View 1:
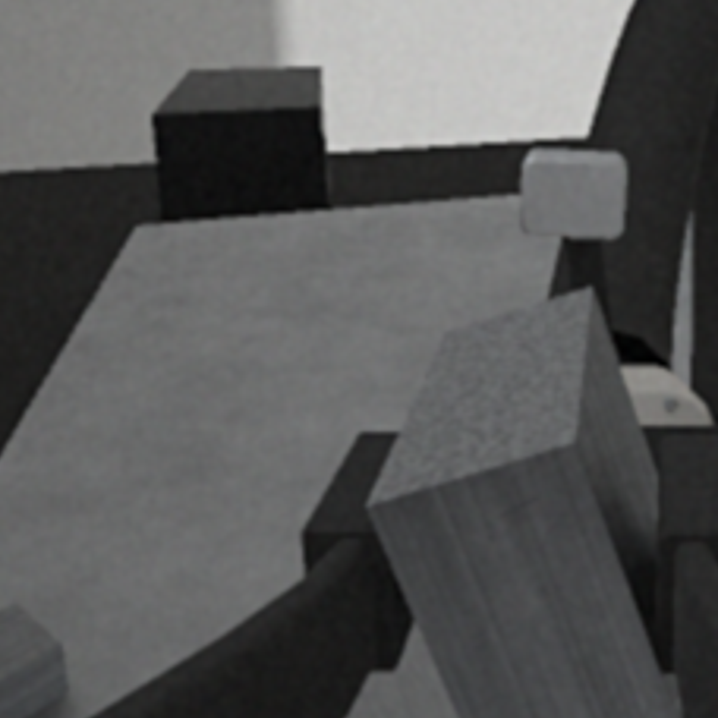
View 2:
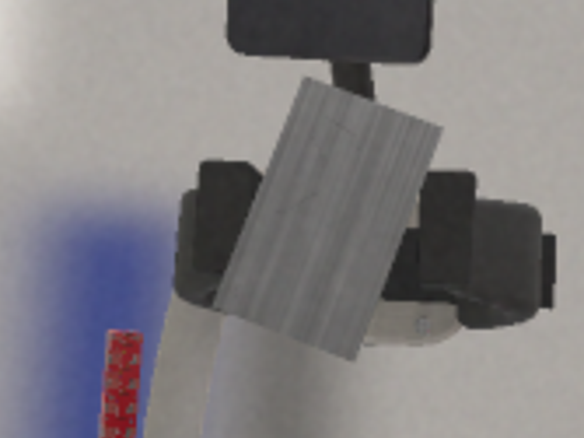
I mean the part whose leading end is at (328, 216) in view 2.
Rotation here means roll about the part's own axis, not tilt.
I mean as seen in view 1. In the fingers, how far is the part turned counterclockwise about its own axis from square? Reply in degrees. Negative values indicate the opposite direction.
+18.1

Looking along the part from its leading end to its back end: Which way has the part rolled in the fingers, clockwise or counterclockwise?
Clockwise

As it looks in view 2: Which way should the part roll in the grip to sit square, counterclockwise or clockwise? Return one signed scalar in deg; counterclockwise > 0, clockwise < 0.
+18.1
